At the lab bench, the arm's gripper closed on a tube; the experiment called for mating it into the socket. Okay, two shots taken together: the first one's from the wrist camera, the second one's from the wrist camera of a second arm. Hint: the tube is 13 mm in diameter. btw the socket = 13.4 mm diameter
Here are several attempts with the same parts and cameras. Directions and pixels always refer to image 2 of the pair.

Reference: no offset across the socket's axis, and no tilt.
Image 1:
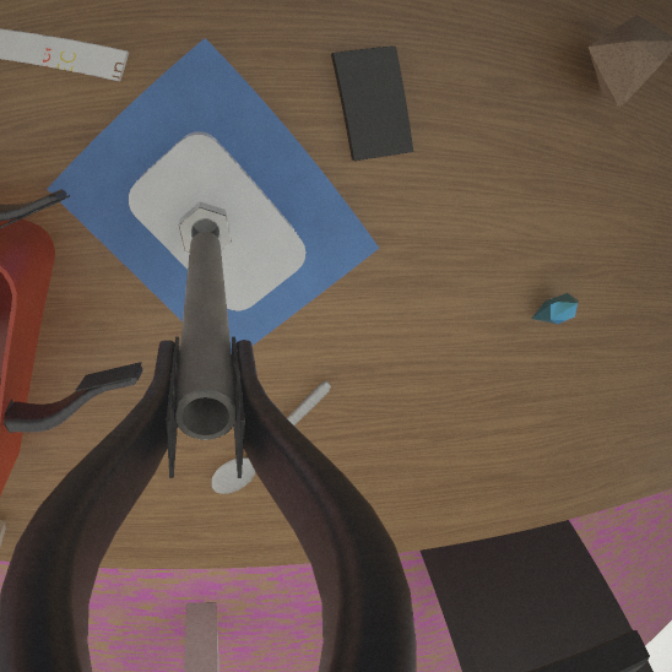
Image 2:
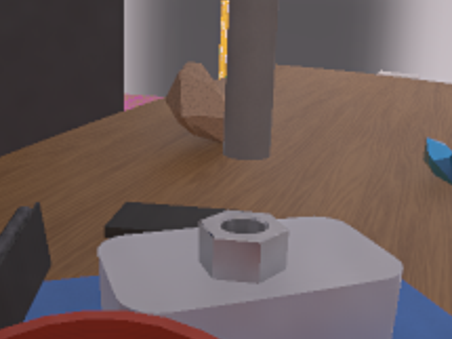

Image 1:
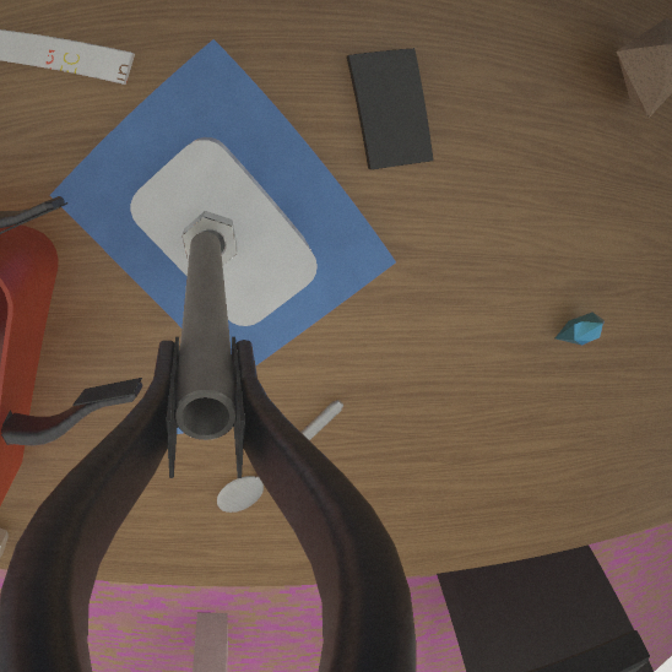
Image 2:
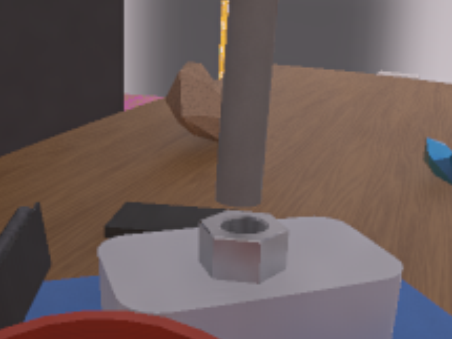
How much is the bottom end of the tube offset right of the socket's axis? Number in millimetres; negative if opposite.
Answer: -2
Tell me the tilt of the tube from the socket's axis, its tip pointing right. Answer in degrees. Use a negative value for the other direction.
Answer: -2
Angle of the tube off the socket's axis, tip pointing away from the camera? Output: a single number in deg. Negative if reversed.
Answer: -2
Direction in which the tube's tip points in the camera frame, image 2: [-0.08, 0.95, 0.31]

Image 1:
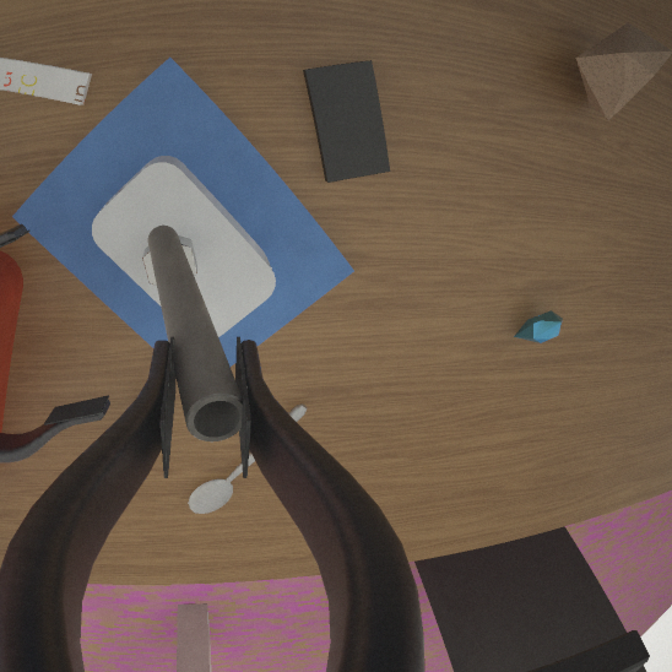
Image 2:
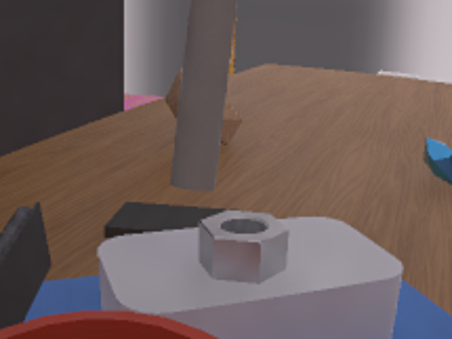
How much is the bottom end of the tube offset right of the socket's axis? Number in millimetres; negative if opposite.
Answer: -15
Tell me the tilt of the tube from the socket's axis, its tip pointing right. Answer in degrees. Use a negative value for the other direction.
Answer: -5
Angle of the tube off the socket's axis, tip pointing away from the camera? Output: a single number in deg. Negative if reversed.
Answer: -7
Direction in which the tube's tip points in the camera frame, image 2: [-0.12, 0.97, 0.23]

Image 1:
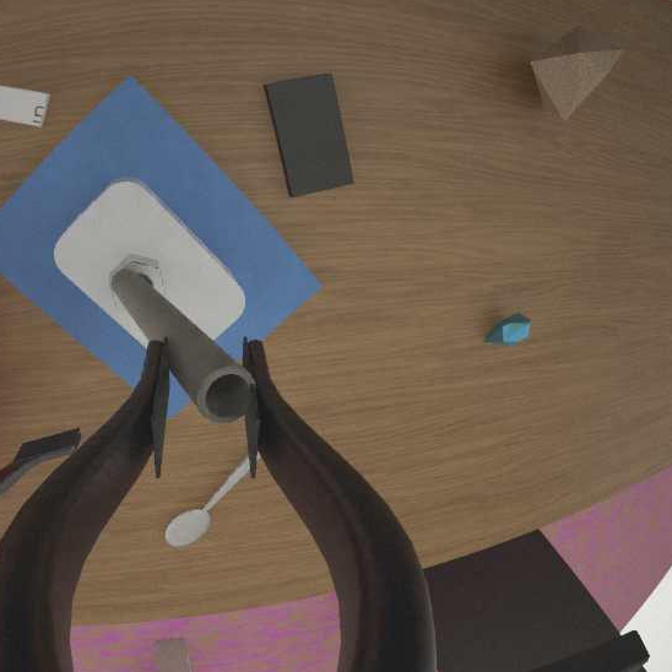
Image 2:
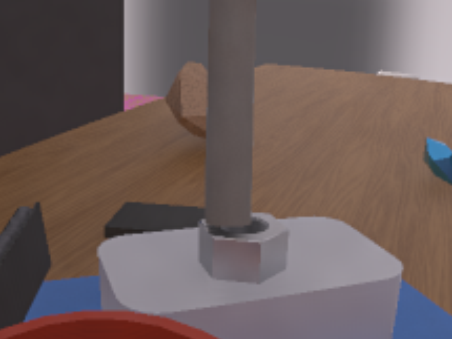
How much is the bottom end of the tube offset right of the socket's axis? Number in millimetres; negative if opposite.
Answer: -5
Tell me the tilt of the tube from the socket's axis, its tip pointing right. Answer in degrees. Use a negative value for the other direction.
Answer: +1
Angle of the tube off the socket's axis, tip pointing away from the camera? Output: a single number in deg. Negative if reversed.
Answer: -13
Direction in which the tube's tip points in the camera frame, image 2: [-0.02, 0.99, 0.14]

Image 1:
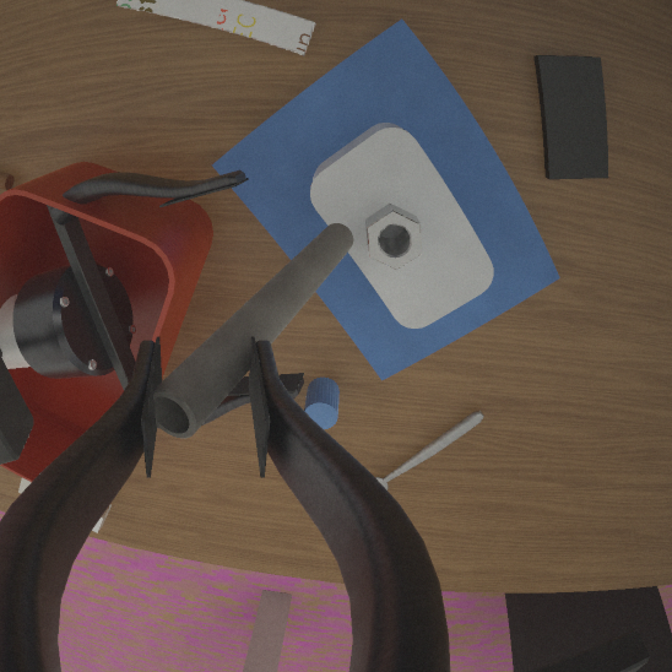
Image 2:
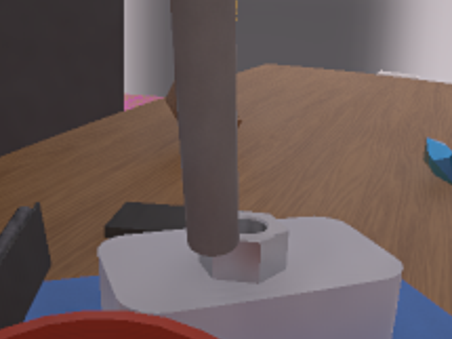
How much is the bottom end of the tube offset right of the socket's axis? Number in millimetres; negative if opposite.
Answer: -8
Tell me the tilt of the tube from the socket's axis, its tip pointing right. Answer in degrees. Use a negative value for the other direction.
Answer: +3
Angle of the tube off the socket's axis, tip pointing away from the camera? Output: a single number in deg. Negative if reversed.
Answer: +16
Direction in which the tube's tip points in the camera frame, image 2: [0.00, 0.80, 0.60]

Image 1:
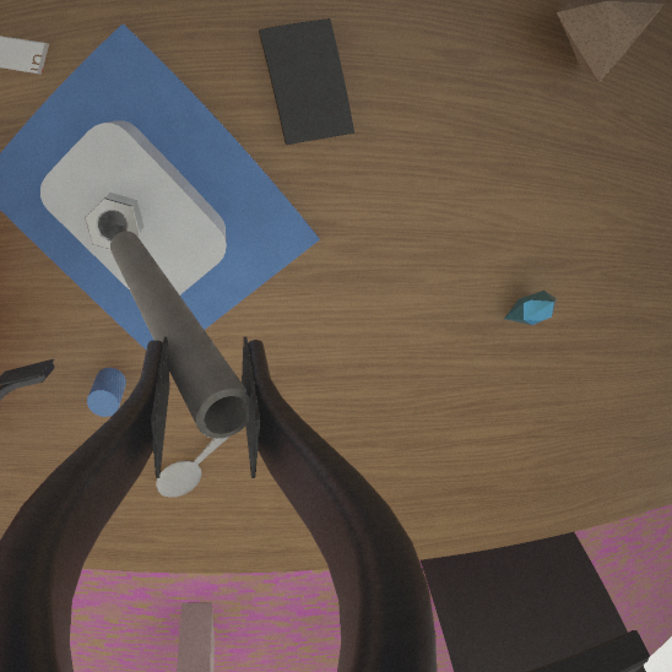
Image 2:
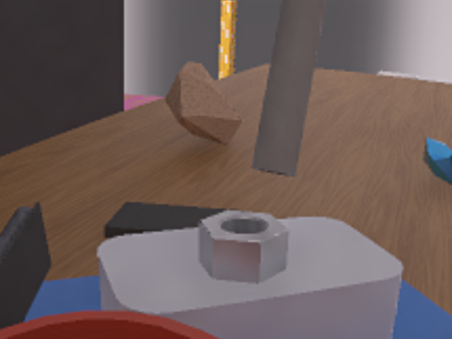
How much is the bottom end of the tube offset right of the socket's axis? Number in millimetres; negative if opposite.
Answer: +8
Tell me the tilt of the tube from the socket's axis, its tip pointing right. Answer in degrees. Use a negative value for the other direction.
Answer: -7
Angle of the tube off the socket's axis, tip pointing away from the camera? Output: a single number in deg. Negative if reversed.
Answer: -19
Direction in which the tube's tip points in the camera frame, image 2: [-0.18, 0.98, 0.03]
